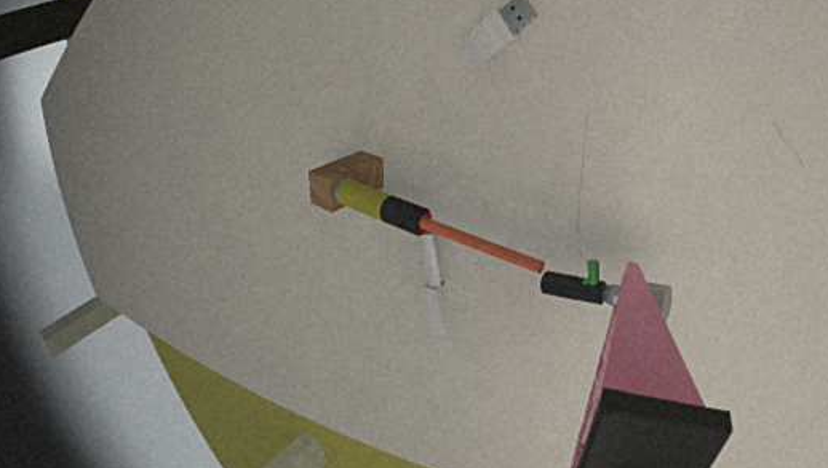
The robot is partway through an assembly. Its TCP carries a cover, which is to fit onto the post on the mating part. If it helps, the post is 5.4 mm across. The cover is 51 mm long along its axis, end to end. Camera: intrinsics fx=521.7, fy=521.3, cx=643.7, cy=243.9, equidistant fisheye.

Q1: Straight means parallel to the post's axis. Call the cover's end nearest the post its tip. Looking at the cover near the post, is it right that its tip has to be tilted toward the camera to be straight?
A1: Yes
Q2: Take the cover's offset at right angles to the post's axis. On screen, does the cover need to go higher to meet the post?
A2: Yes
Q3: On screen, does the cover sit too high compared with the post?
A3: No
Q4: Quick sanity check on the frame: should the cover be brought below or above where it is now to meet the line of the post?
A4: Above
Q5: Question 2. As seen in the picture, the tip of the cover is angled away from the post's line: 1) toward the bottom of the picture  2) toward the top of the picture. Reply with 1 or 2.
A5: 1
